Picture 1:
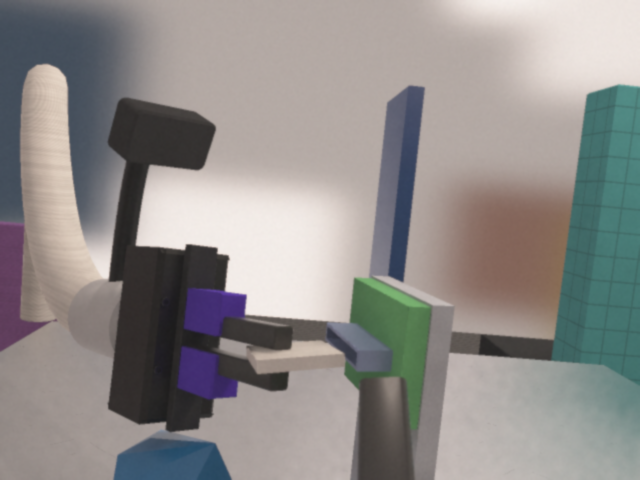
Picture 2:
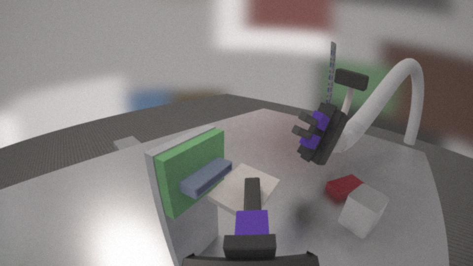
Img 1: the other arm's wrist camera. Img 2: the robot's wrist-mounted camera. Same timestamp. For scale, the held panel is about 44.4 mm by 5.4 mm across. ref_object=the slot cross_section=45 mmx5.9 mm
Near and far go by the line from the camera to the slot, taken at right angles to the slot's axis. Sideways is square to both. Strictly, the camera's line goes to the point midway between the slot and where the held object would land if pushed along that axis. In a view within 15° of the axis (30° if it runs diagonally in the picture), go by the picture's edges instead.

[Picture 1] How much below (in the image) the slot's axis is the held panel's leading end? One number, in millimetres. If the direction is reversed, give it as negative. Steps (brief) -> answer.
Leading end at (332, 352), slot at (340, 344)
Gap along the axis ≈ 5.3 mm
Pushed straight in, it lands at (343, 352)
Its miss has a component of 7.8 px toward the bottom of the picture
Scale that way ≈ 2.26 px/mm
Offset = 7.8 / 2.26 = 3.5 mm
=> 3.5

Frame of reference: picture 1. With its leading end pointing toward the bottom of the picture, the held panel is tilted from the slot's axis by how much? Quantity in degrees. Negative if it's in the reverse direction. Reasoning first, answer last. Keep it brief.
Leading end at (332, 352)
30 mm back along its center line: (264, 357)
If it were straight, that would be at (265, 351)
The difference has a component of 6.5 px toward the bottom of the picture
At about 2.36 px/mm, that's 6.5 / 2.36 = 2.8 mm
Its back end leans asin(2.8 / 30) = 5° that way, so its leading end points toward the top of the picture
=> -5

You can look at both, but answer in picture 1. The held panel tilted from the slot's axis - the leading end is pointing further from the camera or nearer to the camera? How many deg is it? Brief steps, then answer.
Leading end at (332, 352)
30 mm back along its center line: (264, 357)
If it were straight, that would be at (265, 351)
The difference has a component of 1.1 px further from the camera
At about 0.46 px/mm, that's 1.1 / 0.46 = 2.4 mm
Its back end leans asin(2.4 / 30) = 5° that way, so its leading end points nearer to the camera
=> nearer, 5 degrees

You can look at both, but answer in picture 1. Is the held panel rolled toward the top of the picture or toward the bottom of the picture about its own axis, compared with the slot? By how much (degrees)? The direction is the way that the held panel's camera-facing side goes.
up, 9 degrees

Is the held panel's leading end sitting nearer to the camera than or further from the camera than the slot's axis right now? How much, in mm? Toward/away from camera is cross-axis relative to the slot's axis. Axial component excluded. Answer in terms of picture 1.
nearer, 4.7 mm

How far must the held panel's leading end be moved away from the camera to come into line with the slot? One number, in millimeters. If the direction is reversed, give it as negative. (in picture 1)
4.7
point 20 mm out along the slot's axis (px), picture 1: (297, 343)
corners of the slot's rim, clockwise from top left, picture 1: (327, 326), (357, 352), (355, 366), (326, 338)
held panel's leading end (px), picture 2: (225, 180)
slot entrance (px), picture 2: (216, 179)
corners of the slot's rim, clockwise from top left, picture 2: (196, 190), (231, 163), (231, 169), (197, 197)
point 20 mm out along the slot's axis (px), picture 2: (238, 187)
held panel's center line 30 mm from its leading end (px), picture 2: (259, 196)
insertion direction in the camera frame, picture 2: [-0.85, -0.20, 0.48]
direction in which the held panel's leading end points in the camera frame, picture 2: [-0.82, -0.31, 0.48]
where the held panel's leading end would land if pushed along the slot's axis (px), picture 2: (220, 178)
